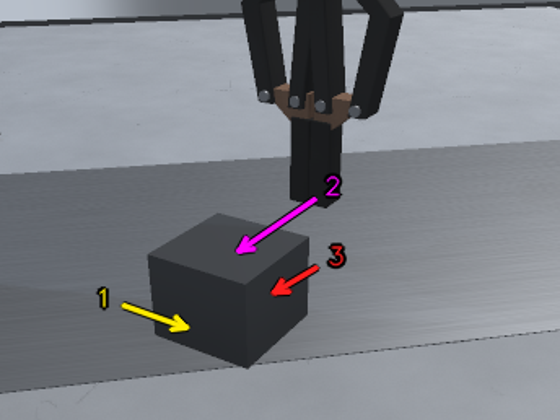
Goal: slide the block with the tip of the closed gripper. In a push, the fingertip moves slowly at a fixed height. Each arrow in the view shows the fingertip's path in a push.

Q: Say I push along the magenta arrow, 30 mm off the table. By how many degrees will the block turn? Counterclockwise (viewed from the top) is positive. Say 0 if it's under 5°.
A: 0
